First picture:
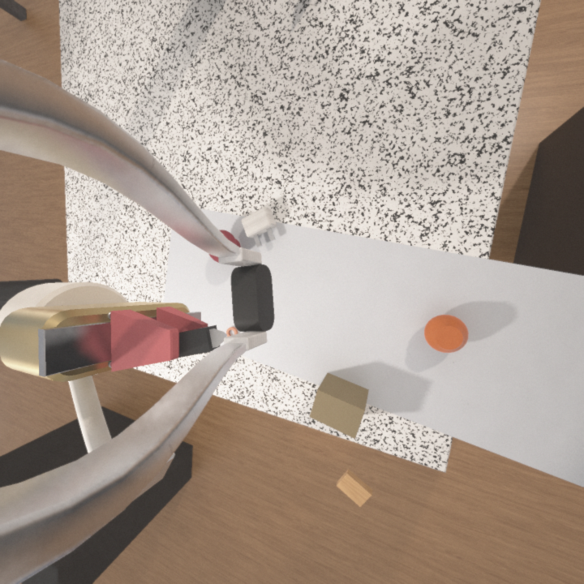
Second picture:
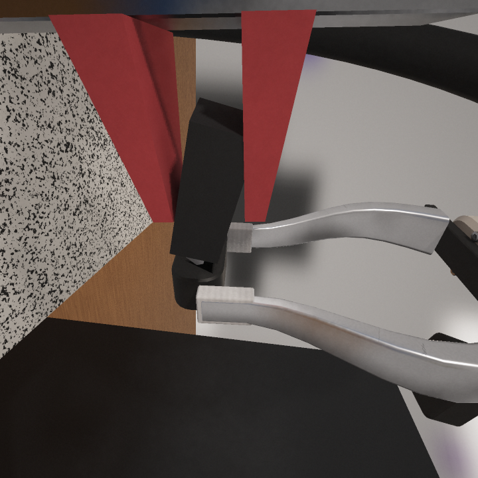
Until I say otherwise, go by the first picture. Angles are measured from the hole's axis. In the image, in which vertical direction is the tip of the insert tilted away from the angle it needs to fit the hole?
Up
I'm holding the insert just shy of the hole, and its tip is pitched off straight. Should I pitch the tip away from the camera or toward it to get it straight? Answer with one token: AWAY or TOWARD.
TOWARD
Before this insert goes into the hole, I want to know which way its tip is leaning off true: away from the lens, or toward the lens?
Away from the lens
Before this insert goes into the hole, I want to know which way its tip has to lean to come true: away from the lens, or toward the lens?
Toward the lens
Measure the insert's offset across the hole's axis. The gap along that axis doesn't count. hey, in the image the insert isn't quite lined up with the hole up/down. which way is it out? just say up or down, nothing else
down
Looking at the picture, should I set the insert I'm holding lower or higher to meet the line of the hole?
higher
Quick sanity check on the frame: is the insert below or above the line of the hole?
Below
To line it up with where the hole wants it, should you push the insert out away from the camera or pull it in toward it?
Pull in
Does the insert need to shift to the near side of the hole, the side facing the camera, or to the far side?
near
